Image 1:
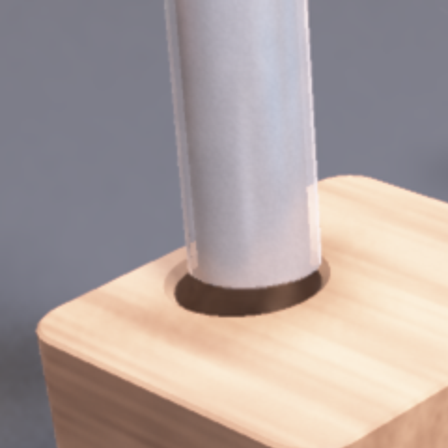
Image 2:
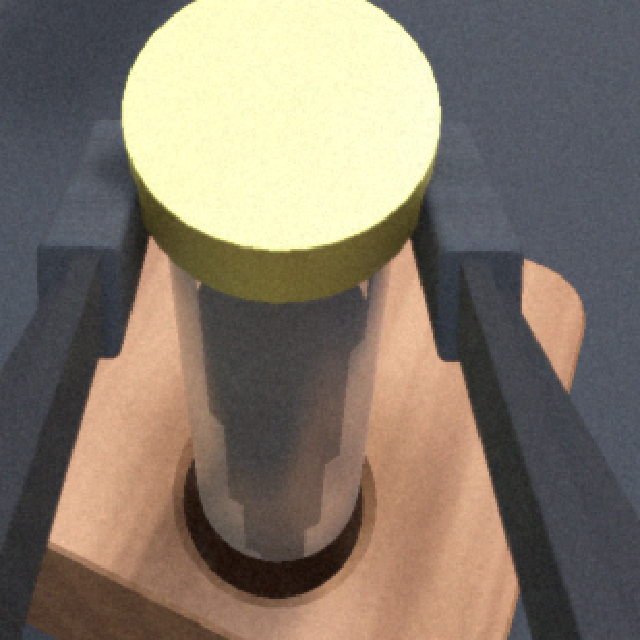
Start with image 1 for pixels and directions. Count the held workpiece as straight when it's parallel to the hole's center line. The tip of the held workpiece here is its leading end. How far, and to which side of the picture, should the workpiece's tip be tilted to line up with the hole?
2.0° to the right
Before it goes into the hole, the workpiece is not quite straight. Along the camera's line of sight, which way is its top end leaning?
Away from the camera
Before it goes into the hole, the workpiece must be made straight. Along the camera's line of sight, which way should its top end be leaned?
Toward the camera
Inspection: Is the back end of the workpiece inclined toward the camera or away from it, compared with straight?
The back end is inclined 5.7° away from the camera.
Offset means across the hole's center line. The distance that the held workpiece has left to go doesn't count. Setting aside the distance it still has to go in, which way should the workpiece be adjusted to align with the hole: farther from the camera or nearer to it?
Farther
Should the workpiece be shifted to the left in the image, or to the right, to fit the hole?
It should be shifted to the left.
